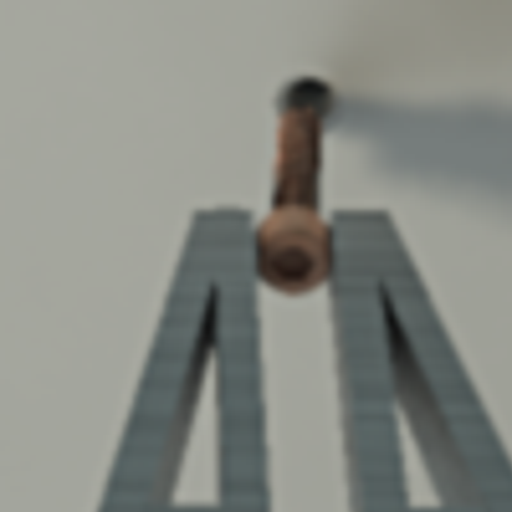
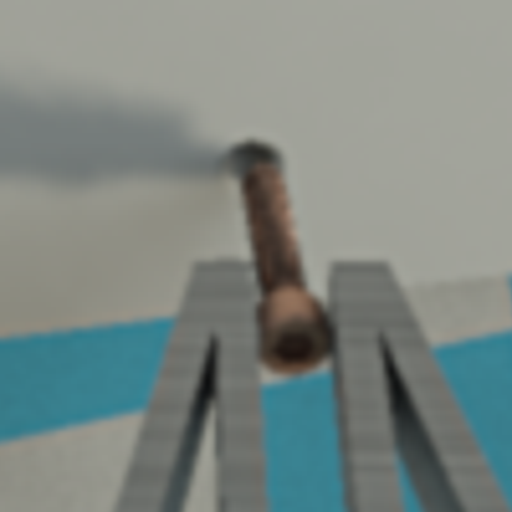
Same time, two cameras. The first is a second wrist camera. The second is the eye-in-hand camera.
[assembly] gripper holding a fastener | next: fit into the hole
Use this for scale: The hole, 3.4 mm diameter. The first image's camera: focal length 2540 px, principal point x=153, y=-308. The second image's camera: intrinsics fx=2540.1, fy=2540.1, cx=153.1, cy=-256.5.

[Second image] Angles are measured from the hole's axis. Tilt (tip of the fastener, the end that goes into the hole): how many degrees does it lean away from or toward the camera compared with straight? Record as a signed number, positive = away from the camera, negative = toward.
2.8°
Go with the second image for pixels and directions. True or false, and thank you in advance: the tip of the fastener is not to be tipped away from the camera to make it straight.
True
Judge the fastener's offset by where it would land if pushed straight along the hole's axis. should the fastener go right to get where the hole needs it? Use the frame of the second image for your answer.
no
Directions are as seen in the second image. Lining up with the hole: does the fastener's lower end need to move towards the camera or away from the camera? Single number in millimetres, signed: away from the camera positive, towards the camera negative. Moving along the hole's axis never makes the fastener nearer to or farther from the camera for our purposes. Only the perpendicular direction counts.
0.4
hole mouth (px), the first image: x=309, y=104
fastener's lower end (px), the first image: x=300, y=127
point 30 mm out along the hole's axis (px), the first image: x=291, y=335
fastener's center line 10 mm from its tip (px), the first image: x=296, y=204
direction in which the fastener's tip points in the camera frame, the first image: [0.08, -0.31, 0.95]
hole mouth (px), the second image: x=250, y=168
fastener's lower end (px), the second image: x=262, y=183
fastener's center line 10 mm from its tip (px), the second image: x=280, y=276
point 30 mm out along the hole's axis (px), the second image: x=312, y=493
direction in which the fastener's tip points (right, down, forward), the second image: [-0.07, -0.42, 0.91]
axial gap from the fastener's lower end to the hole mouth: 2.5 mm
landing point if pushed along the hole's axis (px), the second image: x=258, y=161
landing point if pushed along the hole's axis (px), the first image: x=301, y=111
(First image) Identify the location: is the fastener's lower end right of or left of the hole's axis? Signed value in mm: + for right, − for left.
-0.5
